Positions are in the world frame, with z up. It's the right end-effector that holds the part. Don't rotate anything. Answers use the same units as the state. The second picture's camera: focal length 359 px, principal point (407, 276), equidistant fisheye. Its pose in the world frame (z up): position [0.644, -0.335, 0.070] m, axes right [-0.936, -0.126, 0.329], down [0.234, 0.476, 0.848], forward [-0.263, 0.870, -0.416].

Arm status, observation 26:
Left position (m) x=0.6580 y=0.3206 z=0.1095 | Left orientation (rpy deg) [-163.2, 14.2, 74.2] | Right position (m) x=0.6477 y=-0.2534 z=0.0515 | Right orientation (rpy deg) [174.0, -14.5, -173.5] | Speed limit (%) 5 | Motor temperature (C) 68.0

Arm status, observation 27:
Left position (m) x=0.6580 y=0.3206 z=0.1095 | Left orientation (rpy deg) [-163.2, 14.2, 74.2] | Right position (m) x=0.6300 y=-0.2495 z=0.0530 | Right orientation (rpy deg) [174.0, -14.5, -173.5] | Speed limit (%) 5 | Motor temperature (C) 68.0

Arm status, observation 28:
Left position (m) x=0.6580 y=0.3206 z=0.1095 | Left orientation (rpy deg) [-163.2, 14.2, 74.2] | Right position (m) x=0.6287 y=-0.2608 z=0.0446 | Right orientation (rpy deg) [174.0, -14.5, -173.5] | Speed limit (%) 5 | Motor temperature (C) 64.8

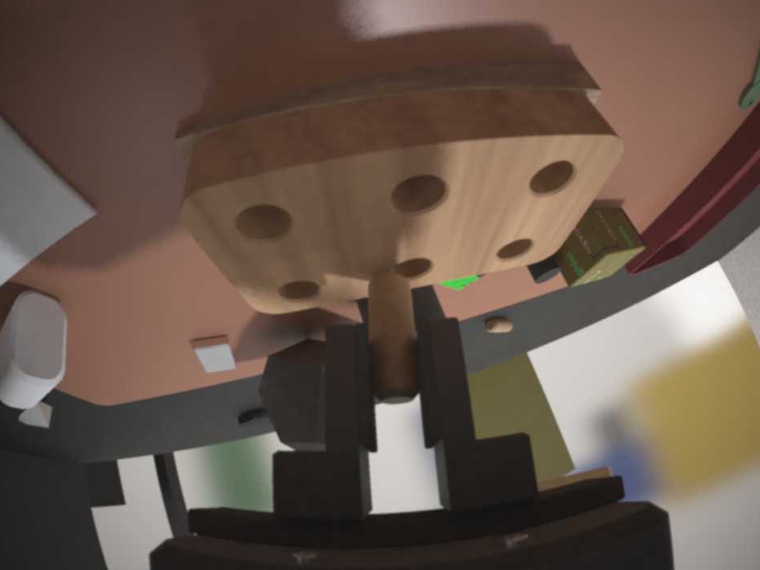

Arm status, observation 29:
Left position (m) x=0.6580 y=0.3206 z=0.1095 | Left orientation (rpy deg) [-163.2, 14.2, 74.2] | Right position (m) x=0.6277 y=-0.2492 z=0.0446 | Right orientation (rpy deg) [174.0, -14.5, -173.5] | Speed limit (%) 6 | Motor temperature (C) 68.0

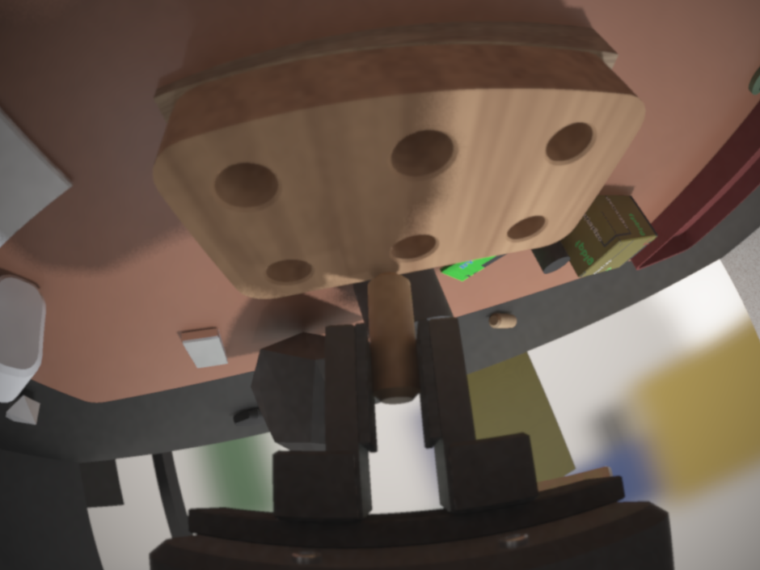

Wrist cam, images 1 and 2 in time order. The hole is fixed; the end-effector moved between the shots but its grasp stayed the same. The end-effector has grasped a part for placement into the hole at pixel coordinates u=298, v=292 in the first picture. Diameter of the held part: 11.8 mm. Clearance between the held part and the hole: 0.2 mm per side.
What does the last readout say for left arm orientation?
[-163.2, 14.2, 74.2]
